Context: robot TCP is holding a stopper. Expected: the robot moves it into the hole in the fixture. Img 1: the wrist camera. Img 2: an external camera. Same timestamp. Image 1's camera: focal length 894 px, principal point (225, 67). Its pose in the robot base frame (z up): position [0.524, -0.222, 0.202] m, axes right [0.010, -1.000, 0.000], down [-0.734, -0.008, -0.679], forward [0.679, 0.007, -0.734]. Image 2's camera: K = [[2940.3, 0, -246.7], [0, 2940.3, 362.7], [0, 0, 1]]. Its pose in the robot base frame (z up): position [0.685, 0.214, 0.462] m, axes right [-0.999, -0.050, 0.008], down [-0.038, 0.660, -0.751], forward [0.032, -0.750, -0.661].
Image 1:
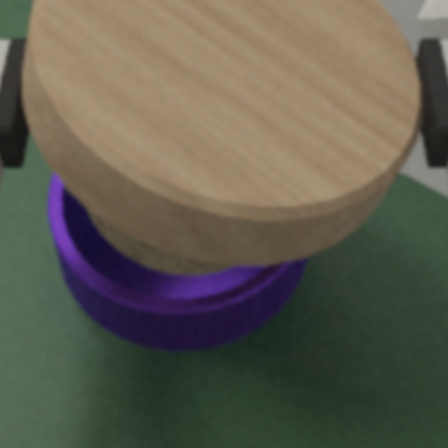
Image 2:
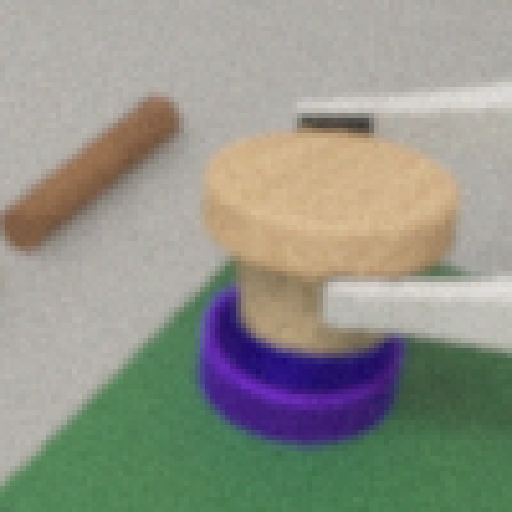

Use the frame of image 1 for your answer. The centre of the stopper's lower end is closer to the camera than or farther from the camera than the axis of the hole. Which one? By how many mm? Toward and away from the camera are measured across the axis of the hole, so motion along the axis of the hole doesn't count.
1.9 mm closer
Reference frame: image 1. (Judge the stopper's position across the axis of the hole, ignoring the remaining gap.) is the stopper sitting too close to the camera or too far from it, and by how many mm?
too close to the camera, 1.9 mm
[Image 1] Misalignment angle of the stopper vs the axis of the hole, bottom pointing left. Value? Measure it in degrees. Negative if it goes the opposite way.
15
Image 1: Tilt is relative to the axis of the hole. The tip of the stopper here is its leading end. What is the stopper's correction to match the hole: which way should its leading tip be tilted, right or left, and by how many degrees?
Right, 15 degrees
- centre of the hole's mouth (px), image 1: (181, 188)
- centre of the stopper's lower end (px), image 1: (181, 185)
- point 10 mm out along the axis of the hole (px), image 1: (178, 145)
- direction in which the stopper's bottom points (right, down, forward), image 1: [-0.26, 0.66, 0.71]
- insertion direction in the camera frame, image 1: [0.00, 0.68, 0.73]
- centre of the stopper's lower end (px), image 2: (316, 320)
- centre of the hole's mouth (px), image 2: (303, 335)
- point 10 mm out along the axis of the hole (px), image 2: (310, 295)
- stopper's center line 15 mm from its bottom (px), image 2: (324, 248)
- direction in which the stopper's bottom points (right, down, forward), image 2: [-0.02, 0.89, 0.45]
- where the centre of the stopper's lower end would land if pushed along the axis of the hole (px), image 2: (313, 335)
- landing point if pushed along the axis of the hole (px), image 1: (182, 200)
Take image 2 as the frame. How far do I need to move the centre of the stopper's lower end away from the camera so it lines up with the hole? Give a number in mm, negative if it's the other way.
-0.5
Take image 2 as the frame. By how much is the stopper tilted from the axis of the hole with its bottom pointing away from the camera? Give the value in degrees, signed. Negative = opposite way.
-14
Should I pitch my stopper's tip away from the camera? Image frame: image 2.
Yes.
